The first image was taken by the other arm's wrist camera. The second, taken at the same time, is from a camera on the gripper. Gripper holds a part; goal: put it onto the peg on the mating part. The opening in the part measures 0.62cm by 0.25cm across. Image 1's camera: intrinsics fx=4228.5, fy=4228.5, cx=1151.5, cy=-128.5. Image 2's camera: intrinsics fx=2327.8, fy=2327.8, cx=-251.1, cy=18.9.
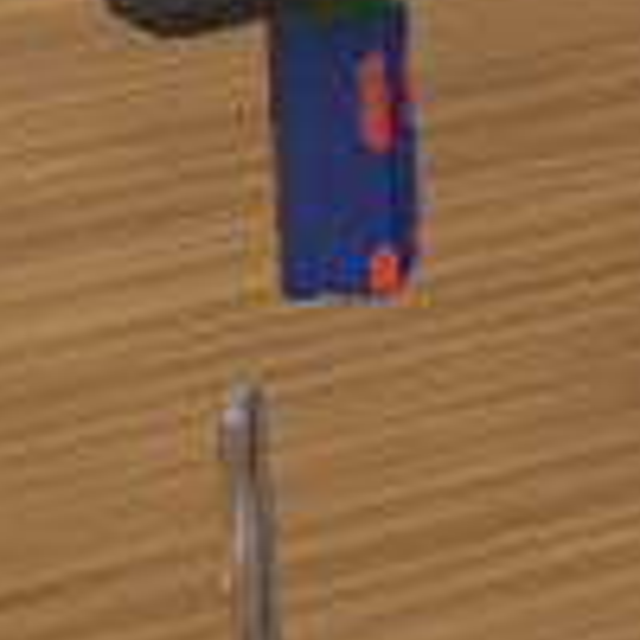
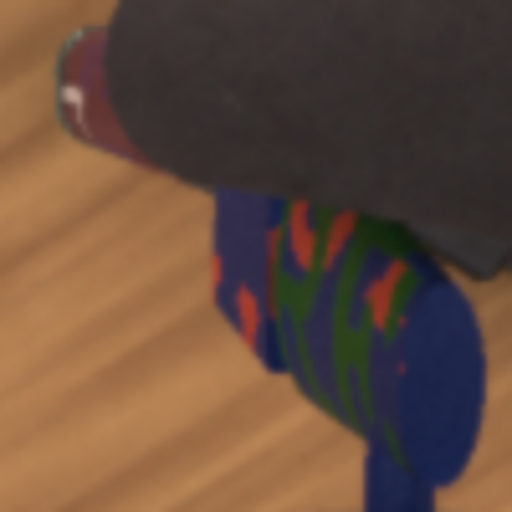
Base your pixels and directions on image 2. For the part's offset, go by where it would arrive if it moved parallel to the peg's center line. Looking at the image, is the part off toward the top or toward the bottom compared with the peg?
It's off toward the bottom of the image.
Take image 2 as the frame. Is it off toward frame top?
No
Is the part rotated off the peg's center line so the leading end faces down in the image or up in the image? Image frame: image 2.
Up
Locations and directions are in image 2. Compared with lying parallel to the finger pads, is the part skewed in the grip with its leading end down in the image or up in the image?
Up
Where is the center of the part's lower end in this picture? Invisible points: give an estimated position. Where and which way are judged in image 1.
x=352, y=282
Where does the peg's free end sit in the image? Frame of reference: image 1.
x=238, y=395
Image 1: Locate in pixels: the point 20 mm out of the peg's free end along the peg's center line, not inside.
x=210, y=47
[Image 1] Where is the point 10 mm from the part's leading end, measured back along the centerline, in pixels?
x=342, y=107
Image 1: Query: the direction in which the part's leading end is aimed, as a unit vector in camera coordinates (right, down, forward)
[0.04, 1.00, 0.09]
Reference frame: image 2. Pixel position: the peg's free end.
x=350, y=140
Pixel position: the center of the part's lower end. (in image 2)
x=268, y=220
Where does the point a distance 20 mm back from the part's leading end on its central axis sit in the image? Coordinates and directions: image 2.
x=349, y=298
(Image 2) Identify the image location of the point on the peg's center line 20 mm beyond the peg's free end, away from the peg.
x=442, y=159
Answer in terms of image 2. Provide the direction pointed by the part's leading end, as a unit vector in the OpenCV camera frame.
[0.01, -0.11, 0.99]
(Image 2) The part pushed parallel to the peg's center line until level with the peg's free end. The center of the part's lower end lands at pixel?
x=251, y=213
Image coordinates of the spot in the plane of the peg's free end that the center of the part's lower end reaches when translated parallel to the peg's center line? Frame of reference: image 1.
x=359, y=365
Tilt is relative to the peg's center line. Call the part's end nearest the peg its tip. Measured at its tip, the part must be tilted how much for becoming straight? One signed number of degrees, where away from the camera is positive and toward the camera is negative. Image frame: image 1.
+6.4°
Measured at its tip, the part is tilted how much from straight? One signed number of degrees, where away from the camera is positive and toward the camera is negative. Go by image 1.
-6.4°
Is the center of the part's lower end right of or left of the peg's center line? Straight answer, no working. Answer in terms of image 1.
Right
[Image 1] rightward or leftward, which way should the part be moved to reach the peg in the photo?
leftward
